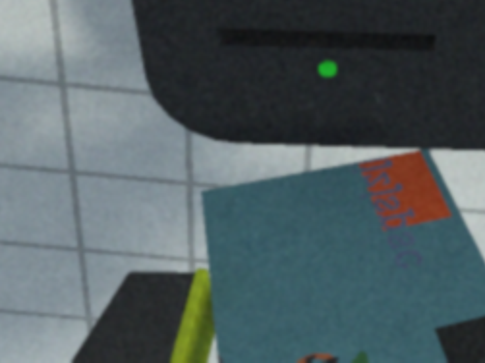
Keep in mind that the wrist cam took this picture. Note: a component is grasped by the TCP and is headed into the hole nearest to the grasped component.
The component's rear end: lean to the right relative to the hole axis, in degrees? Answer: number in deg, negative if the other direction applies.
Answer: 15.8
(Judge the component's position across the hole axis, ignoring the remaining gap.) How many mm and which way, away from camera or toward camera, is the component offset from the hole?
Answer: 9 mm away from the camera.
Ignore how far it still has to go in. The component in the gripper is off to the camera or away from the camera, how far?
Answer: Away from the camera, 9 mm.
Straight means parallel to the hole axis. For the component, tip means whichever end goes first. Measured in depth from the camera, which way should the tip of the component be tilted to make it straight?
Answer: Toward the camera
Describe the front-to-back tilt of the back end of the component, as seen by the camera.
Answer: Leaning toward the camera
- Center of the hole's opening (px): (326, 39)
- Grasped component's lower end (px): (318, 176)
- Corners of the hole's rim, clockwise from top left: (216, 28), (435, 34), (434, 51), (218, 45)
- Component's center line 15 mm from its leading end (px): (347, 272)
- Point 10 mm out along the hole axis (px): (313, 101)
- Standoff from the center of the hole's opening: 0.012 m
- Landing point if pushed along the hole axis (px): (332, 100)
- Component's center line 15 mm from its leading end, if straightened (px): (296, 301)
